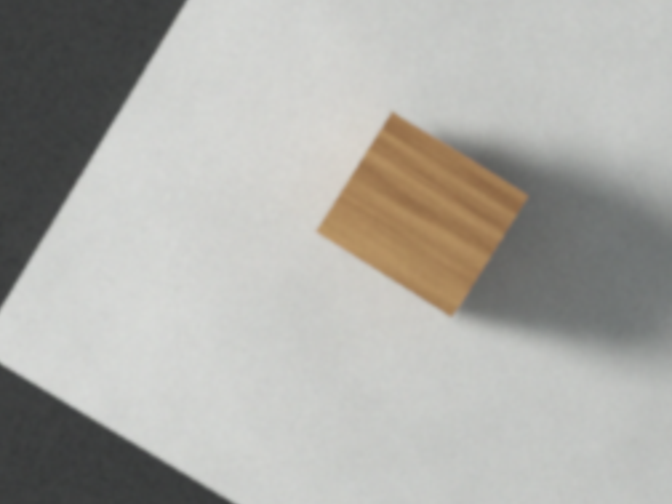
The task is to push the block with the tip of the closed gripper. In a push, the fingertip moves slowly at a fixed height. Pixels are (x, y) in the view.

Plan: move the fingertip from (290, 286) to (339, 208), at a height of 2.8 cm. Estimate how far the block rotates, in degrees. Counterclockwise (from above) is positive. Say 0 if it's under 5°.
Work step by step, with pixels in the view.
In the view, it goes mostly up.
The center of mass is at (422, 216).
The push's line passes left of the center of mass.
Pushing up, left of the center of mass, turns it clockwise.
Answer: -14
